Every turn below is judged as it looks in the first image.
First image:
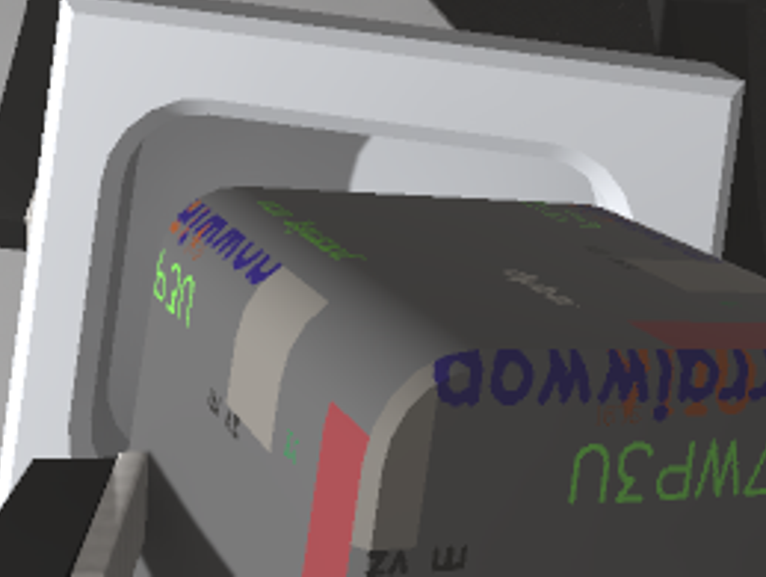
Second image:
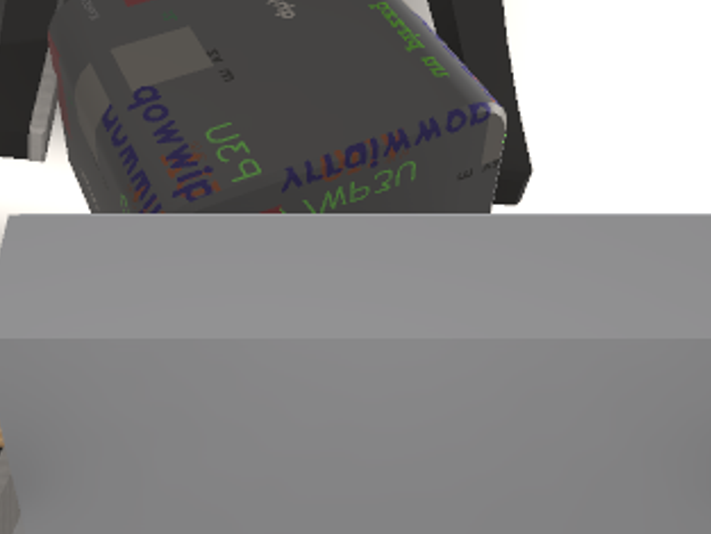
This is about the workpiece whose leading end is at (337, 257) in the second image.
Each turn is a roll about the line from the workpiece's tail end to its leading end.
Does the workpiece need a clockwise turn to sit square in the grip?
No

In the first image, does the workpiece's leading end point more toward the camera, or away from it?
Away
